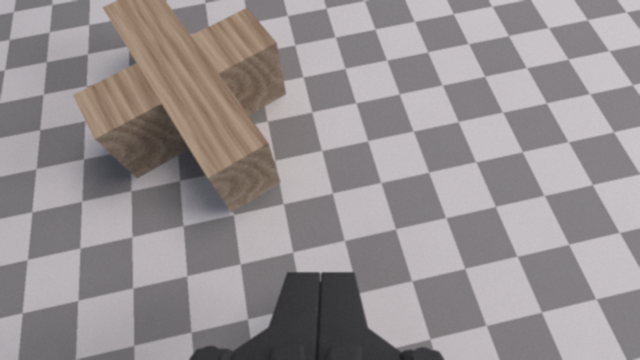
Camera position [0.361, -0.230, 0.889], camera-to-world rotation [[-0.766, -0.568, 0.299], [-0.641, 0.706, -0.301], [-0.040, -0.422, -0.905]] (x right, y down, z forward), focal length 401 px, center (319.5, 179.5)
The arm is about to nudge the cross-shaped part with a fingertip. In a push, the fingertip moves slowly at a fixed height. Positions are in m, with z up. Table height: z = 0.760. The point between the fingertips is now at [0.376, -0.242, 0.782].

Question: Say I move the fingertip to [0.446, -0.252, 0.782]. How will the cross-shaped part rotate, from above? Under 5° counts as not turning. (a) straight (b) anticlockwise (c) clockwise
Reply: c
